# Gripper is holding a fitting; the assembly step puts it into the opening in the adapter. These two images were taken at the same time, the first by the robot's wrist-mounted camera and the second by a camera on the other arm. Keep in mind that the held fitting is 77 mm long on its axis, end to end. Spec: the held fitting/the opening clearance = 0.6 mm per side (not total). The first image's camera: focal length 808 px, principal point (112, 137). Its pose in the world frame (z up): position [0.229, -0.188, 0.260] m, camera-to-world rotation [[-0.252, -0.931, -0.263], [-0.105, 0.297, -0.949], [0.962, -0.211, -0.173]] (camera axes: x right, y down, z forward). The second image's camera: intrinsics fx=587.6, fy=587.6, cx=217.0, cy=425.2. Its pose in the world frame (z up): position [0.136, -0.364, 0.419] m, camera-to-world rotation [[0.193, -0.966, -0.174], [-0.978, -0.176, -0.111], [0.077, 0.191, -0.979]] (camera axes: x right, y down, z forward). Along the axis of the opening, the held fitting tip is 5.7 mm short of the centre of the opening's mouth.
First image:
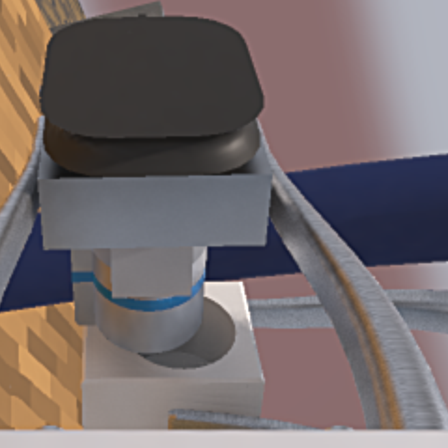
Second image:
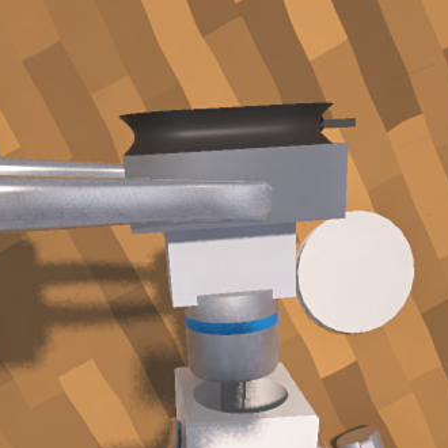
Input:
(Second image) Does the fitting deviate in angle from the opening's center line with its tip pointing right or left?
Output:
right

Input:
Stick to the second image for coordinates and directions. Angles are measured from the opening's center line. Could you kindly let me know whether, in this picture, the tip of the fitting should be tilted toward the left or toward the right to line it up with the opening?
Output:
The tip should be tilted toward the left.

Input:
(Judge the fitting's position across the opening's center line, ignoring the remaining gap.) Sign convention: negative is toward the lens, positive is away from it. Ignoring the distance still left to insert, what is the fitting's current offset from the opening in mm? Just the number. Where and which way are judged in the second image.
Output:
9

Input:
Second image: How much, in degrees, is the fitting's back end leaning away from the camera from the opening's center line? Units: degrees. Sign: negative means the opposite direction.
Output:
+1

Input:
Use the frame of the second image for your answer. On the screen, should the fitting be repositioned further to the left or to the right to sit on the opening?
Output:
It should be repositioned further to the right.
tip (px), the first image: (147, 314)
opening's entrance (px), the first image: (179, 327)
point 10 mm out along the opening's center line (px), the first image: (181, 300)
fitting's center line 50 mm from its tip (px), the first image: (148, 165)
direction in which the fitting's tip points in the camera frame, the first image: [0.02, 0.85, 0.53]
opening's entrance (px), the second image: (240, 393)
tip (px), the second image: (233, 367)
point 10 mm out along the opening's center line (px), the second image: (240, 364)
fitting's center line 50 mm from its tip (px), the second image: (226, 211)
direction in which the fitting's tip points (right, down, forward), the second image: [0.05, 0.90, 0.44]
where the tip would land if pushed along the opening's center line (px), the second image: (233, 382)
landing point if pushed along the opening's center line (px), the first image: (147, 329)

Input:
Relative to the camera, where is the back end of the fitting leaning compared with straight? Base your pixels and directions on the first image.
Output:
Toward the camera

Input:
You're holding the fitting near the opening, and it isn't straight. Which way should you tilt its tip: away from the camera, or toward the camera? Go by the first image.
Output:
toward
